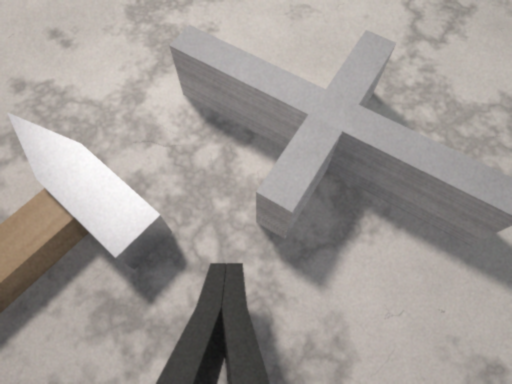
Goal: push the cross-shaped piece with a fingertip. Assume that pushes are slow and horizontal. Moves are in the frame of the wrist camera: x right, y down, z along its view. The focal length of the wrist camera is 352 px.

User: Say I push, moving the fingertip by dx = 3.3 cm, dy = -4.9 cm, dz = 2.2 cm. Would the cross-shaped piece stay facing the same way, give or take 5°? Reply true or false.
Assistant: true
